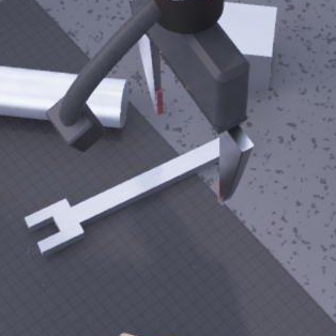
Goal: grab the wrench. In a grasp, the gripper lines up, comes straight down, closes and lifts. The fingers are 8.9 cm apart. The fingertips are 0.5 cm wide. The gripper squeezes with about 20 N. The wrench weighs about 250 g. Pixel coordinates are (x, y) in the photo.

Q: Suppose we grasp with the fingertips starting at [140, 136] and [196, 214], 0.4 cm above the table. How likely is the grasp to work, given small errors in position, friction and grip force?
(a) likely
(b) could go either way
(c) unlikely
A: a
